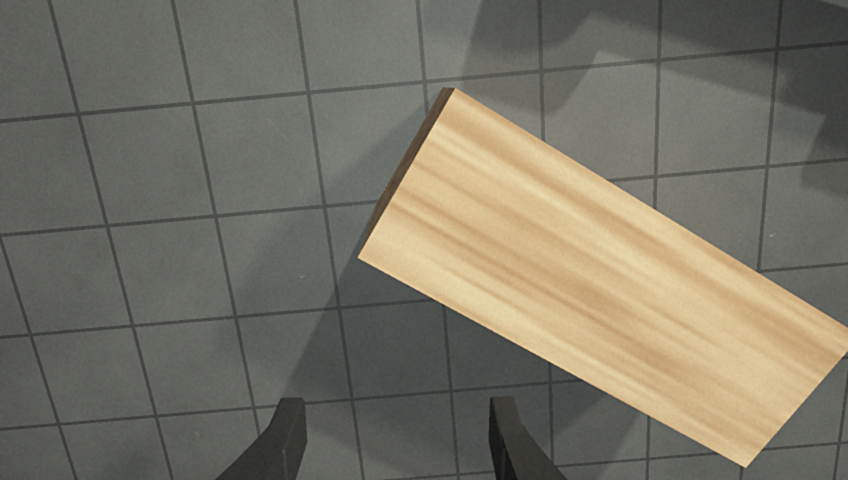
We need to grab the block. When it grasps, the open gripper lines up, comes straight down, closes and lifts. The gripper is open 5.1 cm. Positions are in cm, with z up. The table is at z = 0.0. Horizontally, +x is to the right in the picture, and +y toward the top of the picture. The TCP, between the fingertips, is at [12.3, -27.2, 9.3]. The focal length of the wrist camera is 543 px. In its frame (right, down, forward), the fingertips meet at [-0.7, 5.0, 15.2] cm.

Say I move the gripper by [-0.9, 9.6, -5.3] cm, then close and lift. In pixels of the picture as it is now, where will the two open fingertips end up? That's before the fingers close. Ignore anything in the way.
[292, 66] and [449, 66]

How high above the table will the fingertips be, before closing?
4.0 cm

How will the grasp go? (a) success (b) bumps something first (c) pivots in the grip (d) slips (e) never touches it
b
